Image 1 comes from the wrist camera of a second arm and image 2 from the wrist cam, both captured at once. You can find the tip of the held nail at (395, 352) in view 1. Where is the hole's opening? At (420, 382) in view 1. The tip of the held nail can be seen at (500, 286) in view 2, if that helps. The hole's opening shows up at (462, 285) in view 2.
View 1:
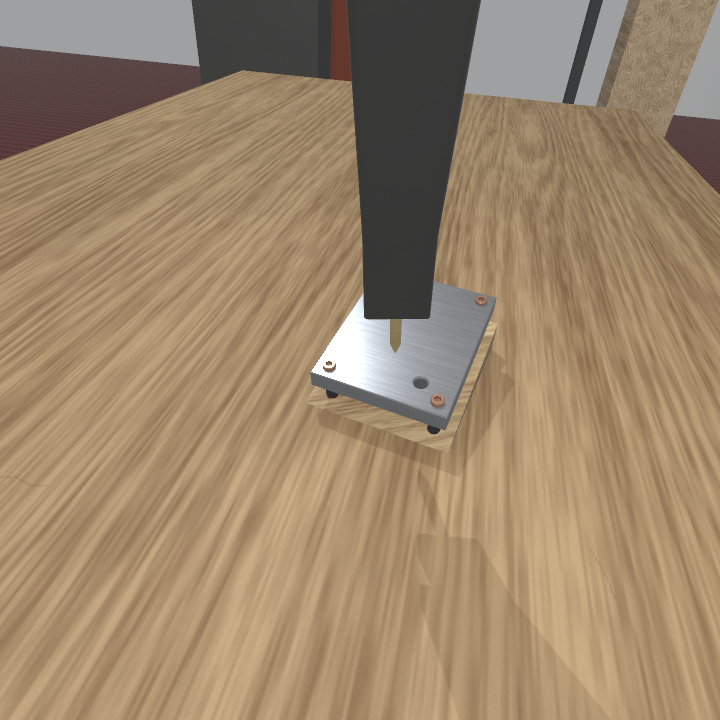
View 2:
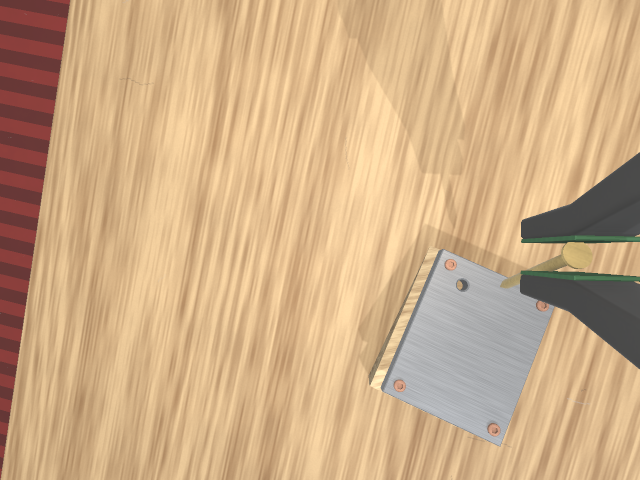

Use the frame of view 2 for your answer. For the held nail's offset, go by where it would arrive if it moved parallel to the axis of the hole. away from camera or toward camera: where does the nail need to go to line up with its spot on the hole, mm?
toward camera, 9.6 mm

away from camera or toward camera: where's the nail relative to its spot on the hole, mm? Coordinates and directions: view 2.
away from camera, 9.6 mm

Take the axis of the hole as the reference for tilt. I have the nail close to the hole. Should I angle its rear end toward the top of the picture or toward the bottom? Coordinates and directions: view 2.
Bottom

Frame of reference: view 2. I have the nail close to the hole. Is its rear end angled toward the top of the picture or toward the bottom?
Top

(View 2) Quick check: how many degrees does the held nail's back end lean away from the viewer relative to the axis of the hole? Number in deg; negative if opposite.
+1.3

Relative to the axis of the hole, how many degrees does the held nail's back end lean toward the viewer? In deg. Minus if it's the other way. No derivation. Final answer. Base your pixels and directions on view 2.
-1.3

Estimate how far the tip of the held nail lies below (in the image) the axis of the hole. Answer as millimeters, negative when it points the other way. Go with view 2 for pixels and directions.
+1.7

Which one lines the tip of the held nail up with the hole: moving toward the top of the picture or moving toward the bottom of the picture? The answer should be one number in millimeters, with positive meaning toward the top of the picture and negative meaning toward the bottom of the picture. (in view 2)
+1.7
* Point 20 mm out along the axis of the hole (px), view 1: (424, 345)
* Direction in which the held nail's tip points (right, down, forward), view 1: [0.04, 0.53, 0.84]
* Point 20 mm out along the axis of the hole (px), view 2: (480, 283)
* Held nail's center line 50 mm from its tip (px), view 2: (577, 254)
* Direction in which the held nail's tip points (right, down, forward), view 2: [0.00, 0.27, 0.96]
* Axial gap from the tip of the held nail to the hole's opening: 15.8 mm
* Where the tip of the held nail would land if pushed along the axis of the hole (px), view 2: (484, 287)
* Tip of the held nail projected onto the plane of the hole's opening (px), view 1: (394, 380)
